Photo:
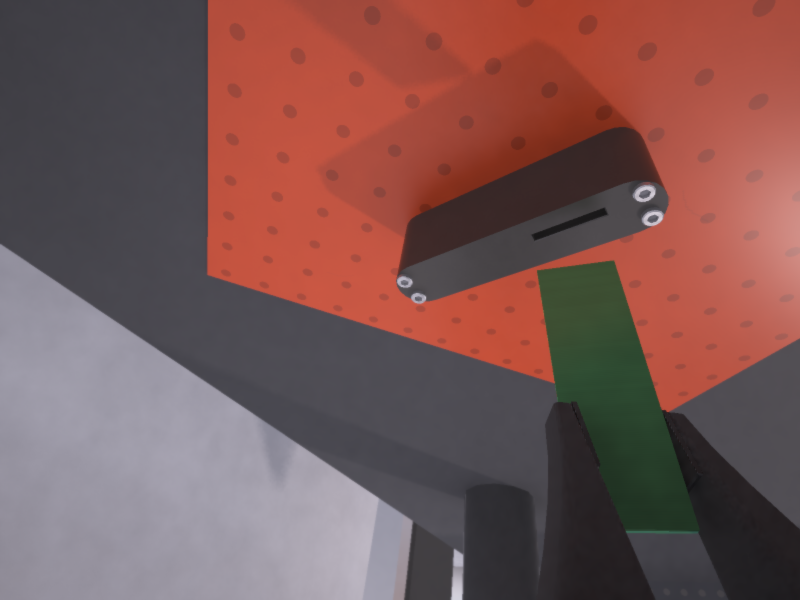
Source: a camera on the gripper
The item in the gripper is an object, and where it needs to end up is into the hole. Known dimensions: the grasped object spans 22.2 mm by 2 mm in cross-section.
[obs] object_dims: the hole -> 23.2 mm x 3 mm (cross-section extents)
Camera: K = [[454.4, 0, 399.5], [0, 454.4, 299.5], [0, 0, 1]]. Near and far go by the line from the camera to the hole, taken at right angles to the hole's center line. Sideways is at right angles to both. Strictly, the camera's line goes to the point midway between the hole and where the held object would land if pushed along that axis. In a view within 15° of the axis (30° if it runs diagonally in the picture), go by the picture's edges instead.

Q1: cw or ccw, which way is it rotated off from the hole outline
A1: cw

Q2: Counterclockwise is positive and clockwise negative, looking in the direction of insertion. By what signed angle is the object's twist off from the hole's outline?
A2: -18°

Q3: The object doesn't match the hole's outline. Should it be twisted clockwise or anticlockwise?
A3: anticlockwise

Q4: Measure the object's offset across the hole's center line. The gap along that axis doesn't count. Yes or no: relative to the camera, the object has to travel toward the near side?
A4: Yes

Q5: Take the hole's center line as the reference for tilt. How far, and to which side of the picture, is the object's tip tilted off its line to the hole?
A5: 2° to the left

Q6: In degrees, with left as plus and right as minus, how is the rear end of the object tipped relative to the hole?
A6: -2°

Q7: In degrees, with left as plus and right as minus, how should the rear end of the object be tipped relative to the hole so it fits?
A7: +2°

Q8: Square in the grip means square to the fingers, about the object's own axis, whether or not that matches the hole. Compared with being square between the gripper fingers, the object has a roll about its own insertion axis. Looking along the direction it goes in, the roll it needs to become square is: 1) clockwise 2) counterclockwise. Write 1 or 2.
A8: 1

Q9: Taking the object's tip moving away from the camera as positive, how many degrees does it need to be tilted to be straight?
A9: 3°

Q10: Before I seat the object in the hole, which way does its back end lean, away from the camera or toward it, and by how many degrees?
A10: Away from the camera, by 3 degrees.
